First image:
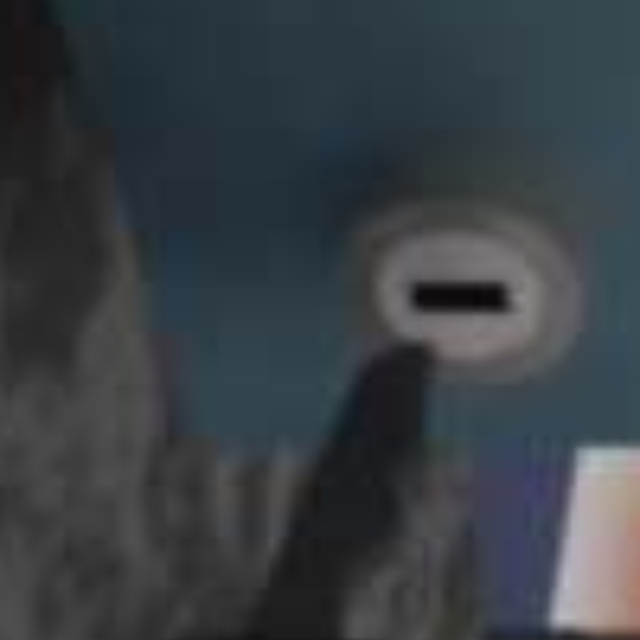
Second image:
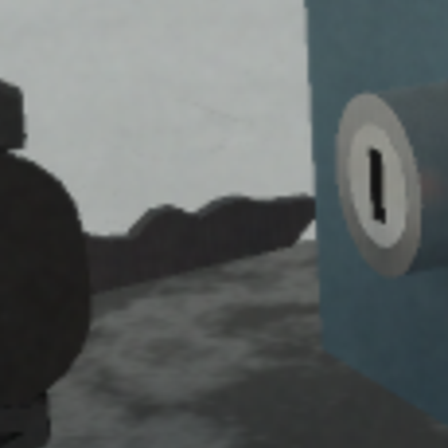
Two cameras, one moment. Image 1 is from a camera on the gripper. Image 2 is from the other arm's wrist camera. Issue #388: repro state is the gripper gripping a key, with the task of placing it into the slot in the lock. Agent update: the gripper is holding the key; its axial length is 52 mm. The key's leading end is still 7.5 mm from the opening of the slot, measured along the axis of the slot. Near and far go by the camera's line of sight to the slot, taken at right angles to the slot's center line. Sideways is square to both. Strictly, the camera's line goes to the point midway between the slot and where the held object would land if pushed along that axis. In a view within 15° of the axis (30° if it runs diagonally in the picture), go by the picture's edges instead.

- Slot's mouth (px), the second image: [377, 185]
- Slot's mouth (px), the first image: [459, 297]
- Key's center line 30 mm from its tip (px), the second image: [45, 267]
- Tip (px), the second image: [310, 205]
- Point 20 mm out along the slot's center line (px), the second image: [205, 215]
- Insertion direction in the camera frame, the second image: [0.90, -0.16, 0.40]
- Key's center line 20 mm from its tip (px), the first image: [334, 571]
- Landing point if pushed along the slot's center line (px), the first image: [443, 287]
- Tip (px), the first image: [421, 352]
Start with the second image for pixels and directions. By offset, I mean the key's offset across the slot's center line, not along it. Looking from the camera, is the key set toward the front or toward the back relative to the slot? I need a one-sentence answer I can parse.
It is set toward the back.
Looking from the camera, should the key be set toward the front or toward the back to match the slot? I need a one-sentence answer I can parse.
It should be set toward the front.
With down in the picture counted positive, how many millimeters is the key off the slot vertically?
0.8 mm
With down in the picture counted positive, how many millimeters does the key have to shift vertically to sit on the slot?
-0.8 mm
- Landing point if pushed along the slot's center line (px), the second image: [373, 194]
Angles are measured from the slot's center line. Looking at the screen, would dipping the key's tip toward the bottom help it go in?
Yes
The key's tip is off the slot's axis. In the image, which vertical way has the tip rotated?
Up
